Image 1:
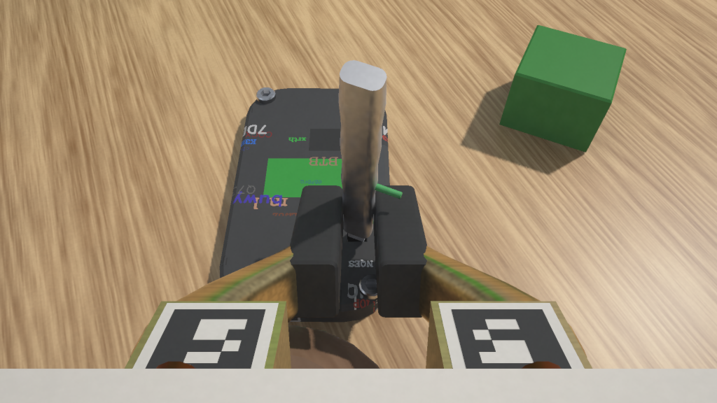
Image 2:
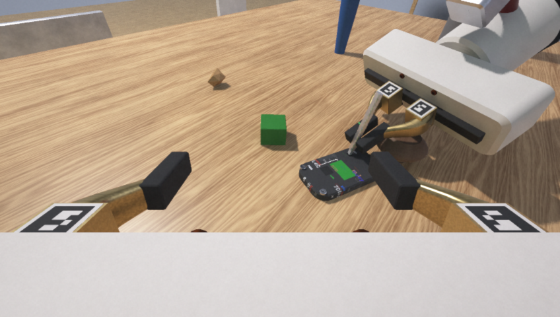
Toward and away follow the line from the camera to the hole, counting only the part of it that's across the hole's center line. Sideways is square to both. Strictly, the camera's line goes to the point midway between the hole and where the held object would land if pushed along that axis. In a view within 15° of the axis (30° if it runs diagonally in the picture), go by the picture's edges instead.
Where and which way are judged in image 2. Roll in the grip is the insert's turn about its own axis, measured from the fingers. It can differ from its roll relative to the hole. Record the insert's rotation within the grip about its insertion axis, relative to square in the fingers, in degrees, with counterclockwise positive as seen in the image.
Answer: -21.6°
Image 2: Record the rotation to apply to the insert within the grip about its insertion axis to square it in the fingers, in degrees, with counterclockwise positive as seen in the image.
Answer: +21.6°
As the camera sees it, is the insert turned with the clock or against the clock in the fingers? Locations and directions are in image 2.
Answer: with
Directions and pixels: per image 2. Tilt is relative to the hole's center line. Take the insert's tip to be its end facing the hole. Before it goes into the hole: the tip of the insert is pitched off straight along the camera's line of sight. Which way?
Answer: Toward the lens
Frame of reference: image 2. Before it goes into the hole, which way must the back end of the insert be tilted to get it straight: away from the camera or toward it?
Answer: The back end must be tilted 9.3° toward the camera.
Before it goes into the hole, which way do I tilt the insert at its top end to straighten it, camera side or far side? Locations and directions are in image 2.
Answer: Camera side
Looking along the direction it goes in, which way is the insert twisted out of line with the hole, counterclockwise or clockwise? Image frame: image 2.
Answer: It's twisted 21.4° clockwise out of line.
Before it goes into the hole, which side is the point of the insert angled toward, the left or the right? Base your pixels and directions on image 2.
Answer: It's angled toward the left.
